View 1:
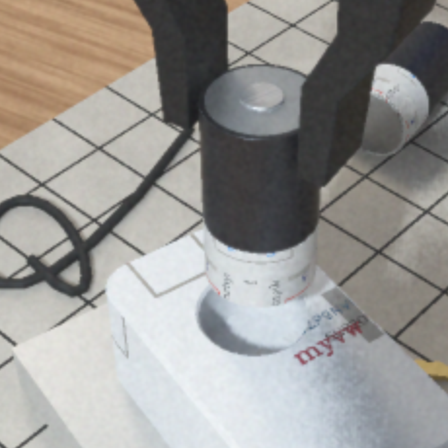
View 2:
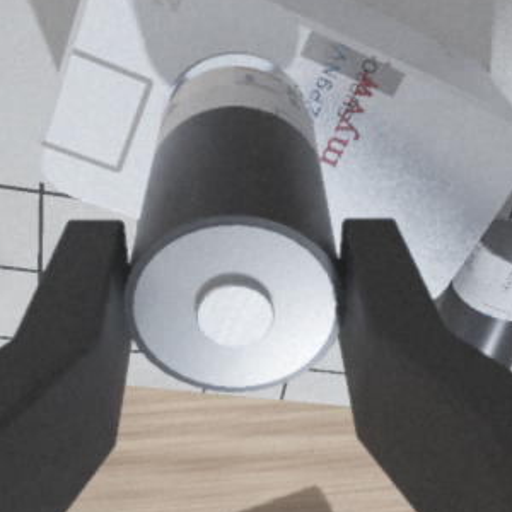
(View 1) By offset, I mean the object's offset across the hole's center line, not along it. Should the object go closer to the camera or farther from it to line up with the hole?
Closer

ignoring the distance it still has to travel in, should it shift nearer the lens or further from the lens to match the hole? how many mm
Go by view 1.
nearer the lens, 3.3 mm

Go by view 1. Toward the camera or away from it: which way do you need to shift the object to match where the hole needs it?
Toward

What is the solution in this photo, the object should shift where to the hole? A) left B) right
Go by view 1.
A

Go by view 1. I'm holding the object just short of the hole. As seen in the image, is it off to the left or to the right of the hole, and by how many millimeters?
To the right, 1.8 mm

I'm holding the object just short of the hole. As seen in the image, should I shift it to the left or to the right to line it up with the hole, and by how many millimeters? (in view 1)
To the left, 1.8 mm
